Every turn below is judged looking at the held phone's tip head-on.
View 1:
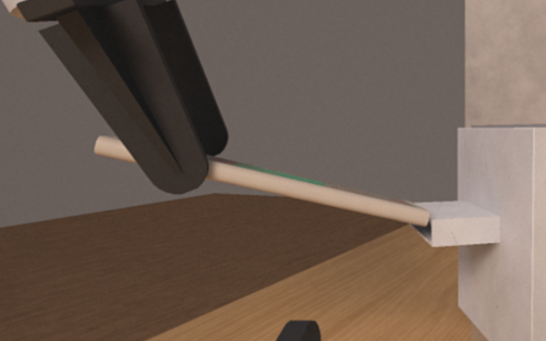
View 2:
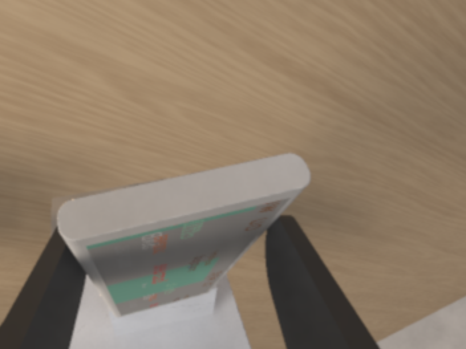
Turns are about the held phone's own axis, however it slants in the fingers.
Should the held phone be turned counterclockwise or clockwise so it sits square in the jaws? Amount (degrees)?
Counterclockwise, 15°

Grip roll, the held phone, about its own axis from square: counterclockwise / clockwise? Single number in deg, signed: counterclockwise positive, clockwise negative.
-15
